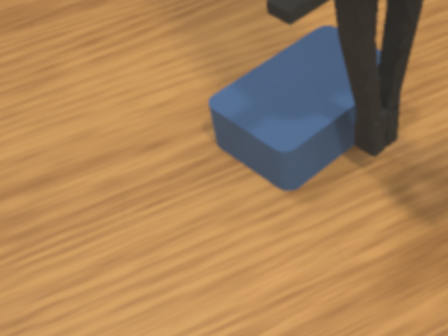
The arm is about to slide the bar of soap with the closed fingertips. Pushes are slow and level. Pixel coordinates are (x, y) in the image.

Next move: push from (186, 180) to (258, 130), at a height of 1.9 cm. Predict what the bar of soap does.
It slides along with almost no turn.

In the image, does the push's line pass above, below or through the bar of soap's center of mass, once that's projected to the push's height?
Through it

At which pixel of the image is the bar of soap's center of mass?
(308, 103)

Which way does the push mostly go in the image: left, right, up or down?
right
